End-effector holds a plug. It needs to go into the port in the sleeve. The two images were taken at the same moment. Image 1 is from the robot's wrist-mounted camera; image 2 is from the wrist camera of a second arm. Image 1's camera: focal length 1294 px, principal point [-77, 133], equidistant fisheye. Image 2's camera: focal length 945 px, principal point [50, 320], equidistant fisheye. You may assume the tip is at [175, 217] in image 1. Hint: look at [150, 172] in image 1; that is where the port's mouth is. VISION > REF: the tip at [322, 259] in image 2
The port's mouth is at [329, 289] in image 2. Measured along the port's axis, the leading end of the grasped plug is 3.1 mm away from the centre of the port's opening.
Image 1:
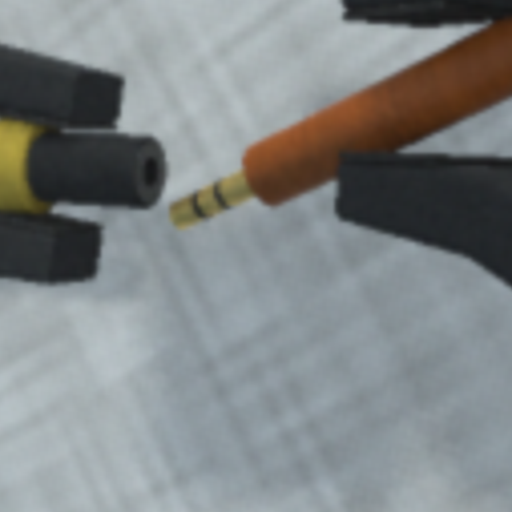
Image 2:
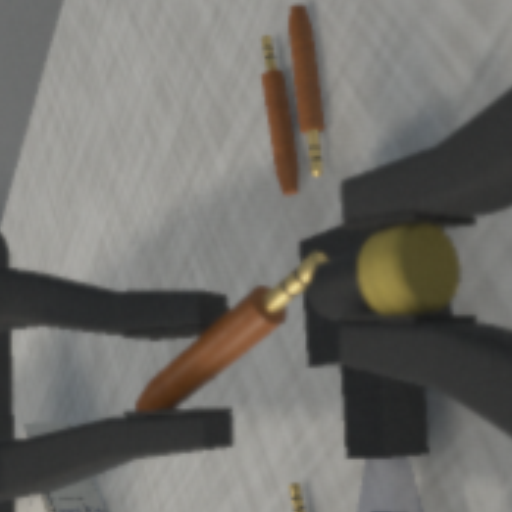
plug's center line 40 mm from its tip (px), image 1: [455, 83]
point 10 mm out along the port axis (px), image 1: [225, 176]
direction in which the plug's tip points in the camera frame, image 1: [-0.59, 0.37, 0.72]
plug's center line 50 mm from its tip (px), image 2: [157, 398]
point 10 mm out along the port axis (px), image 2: [295, 298]
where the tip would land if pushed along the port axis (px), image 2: [333, 256]
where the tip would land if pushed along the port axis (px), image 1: [153, 215]

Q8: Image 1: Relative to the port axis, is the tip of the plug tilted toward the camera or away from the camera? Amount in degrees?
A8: away, 13 degrees

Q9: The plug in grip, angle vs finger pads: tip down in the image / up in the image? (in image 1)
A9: down
